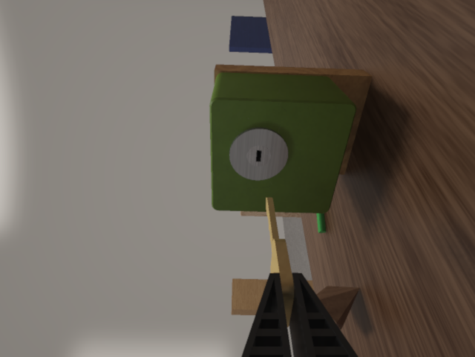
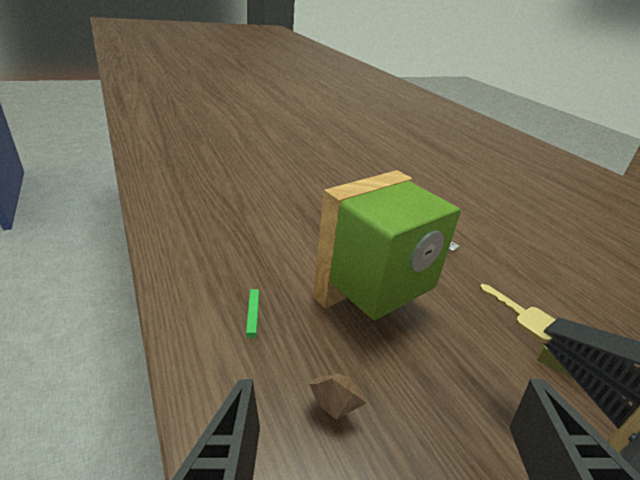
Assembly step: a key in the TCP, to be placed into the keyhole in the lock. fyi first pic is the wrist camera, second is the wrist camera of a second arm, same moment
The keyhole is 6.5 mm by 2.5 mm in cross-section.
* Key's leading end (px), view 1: x=268, y=199
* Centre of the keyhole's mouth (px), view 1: x=258, y=156
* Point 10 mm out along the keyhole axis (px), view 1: x=259, y=166
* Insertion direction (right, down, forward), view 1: [0.00, -0.56, 0.83]
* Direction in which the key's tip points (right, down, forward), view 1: [0.00, -0.56, 0.83]
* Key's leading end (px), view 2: x=480, y=285
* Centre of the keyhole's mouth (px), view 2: x=428, y=252
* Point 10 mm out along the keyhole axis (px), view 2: x=440, y=260
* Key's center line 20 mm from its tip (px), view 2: x=510, y=305
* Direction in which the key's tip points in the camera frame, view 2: [-0.61, -0.50, 0.62]
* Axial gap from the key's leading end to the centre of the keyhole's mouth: 39 mm
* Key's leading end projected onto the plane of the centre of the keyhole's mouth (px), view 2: x=430, y=252
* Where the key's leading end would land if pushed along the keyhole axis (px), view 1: x=262, y=151
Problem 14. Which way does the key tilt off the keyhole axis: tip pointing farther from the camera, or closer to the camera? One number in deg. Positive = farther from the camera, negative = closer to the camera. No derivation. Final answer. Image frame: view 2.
0
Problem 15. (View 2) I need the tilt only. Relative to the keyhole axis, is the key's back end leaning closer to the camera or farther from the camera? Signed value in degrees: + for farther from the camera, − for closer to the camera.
0
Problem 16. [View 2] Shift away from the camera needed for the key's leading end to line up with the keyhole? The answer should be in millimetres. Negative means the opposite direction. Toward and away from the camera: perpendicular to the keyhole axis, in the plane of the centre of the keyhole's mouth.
-3
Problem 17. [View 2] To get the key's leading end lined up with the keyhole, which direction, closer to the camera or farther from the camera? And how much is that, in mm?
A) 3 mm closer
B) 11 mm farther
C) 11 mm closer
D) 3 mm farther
A
